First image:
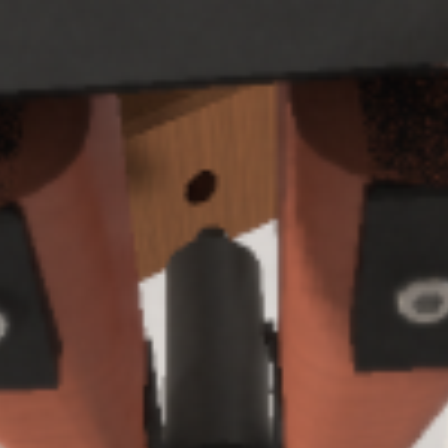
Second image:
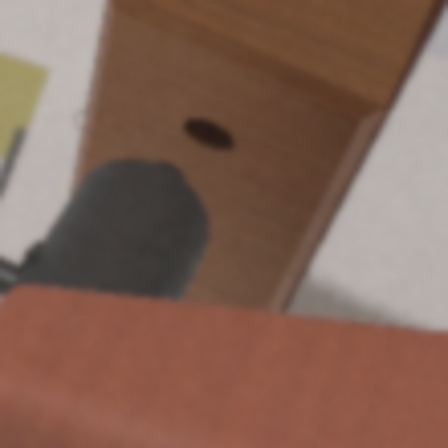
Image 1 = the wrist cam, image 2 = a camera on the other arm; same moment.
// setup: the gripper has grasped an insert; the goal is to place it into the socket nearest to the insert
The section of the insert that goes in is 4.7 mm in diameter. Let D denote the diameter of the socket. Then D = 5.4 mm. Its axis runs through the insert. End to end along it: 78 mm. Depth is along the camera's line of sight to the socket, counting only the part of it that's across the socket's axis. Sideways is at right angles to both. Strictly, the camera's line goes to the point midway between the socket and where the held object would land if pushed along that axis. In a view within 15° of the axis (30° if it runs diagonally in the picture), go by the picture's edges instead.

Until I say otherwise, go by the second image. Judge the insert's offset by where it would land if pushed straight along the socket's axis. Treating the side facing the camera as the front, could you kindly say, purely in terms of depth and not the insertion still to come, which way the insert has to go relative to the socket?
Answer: Toward the back
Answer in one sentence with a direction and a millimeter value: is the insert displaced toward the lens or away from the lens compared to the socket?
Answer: It is displaced 3.2 mm toward the lens.
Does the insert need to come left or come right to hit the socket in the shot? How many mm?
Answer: Right, 1.9 mm
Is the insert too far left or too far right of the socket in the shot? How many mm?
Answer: Left, 1.9 mm
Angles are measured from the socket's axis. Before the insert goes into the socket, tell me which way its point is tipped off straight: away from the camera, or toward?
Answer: Away
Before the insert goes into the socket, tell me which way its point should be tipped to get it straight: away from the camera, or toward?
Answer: Toward
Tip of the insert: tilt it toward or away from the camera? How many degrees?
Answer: Toward, 29°
